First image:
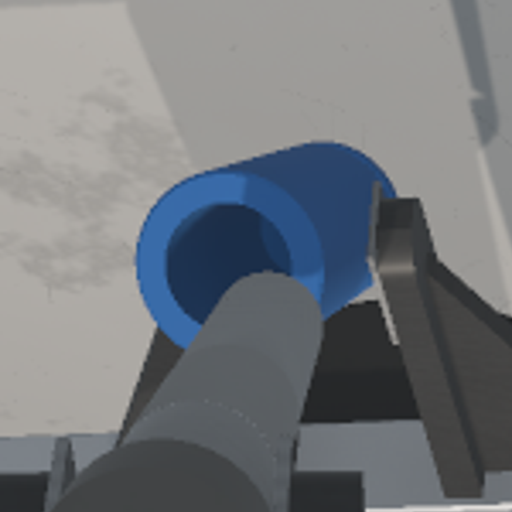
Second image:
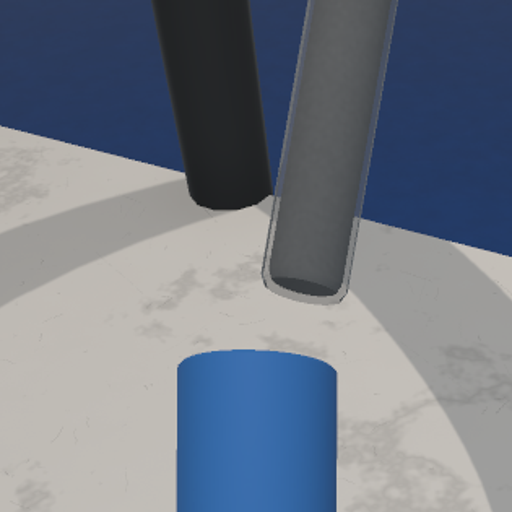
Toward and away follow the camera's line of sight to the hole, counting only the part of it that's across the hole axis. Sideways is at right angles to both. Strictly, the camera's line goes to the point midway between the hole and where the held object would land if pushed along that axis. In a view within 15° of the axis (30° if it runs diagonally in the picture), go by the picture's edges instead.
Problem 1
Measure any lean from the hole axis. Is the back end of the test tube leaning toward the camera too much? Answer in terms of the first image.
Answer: Yes

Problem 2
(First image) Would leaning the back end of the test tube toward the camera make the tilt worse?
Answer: Yes

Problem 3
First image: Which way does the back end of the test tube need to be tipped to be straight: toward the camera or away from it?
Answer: The back end needs to be tipped away from the camera.

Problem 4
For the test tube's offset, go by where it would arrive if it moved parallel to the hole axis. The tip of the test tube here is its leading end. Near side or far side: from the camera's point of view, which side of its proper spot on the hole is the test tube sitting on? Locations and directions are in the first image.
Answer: Near side

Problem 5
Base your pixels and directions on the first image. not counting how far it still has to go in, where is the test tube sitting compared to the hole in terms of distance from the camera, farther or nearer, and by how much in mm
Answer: nearer, 3.0 mm

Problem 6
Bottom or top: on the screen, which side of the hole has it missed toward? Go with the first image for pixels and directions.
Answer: bottom
